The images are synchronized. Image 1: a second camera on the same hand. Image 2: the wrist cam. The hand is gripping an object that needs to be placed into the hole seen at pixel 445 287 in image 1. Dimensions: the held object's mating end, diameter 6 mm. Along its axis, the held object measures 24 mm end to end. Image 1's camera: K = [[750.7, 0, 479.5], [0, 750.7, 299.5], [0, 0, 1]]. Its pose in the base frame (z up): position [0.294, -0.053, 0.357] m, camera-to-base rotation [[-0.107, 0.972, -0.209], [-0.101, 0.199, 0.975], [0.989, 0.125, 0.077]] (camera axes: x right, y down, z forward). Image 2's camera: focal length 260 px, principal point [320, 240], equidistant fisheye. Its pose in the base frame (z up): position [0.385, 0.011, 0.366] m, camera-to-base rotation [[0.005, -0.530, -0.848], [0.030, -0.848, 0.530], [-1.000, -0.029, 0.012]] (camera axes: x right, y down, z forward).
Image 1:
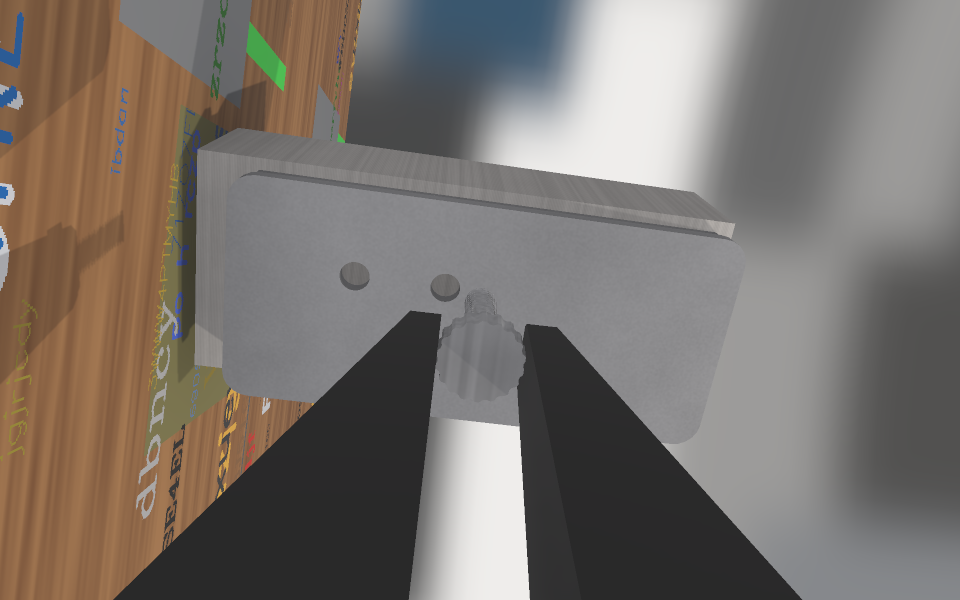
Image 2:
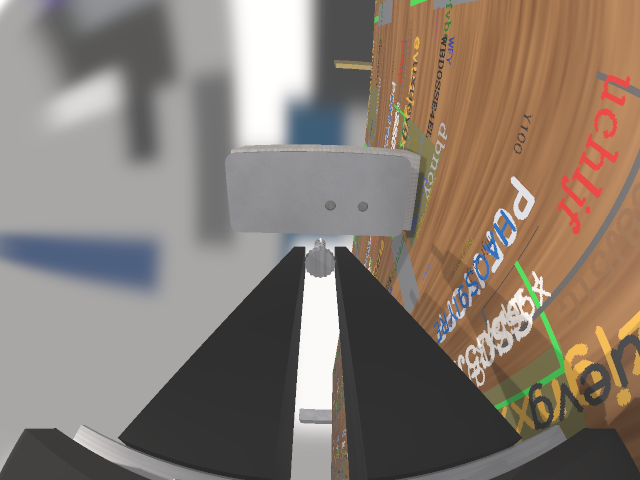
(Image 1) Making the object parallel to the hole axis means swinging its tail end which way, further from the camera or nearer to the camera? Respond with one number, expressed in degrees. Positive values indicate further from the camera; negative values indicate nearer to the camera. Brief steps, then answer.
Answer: If it were straight, the object would be seen about 21° from end-on
It's seen about 23° from end-on
Its tail end leans 23 - 21 = 2° further from the camera, so its tip points nearer to the camera
Final answer: -2

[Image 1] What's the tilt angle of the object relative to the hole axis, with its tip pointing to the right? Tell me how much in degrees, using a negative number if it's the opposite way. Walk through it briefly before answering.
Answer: Tip at [480, 302]
20 mm back along its center line: [480, 350]
If it were straight, that would be at [483, 346]
The difference has a component of 3.4 px to the left
At about 6.16 px/mm, that's 3.4 / 6.16 = 0.6 mm
Its tail end leans asin(0.6 / 20) = 2° that way, so its tip points to the right
Final answer: +2

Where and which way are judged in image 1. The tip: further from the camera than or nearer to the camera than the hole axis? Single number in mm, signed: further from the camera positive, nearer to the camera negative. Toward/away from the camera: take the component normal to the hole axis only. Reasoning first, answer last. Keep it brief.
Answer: Image 1: tip at [480, 302], hole at [445, 287]
Image 2: tip at [320, 243], hole at [330, 205]
Let g be the gap along the axis, d the offset away from image 1's camera, and s the offset to the right in image 1
s ≈ 7.3 mm
In image 1 it looks 2.3 mm out along the axis: 0.34 g + 0.94 d - 0.06 s = 2.3
In image 2 it looks 20.0 mm out along the axis: 0.3 g - 0.95 d + 0.06 s = 20.0
Solving: g = 34.7 mm, d = -9.6 mm
Final answer: -9.6
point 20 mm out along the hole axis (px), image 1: [443, 320]
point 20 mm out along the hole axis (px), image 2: [331, 216]
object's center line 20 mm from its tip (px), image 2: [320, 260]
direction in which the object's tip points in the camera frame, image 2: [0.00, -0.39, 0.92]
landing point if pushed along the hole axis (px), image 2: [321, 220]
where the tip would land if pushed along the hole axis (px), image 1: [476, 248]

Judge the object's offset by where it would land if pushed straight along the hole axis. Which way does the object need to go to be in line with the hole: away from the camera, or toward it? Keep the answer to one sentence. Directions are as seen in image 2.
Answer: It needs to go toward the camera.

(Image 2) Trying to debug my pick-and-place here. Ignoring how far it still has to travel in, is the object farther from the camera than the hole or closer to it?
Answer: Farther
